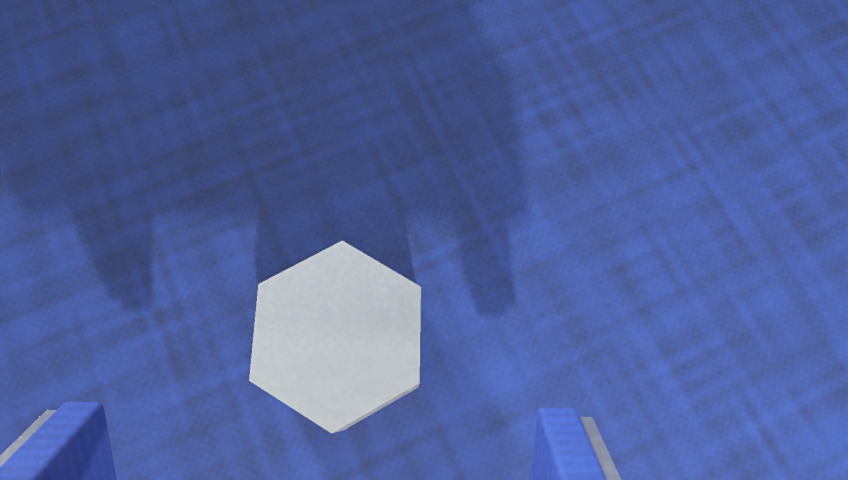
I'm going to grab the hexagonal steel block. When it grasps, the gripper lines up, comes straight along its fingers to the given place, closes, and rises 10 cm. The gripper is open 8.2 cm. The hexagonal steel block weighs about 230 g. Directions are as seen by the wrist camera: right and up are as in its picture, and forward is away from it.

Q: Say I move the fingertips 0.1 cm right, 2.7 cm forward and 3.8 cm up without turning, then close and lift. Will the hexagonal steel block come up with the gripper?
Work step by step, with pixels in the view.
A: Open fingertips: (176, 249) and (514, 255)
Their height above the table: 2.0 cm
Way in: clear.
The fingers overlap it by 1.1 cm from their tips.
Width at the pads: 3.6 cm
Once gripped, the pads press on it head-on.
Weight: about 230 g
Center of mass: (343, 338)
The pads can hold that.
Answer: Yes.
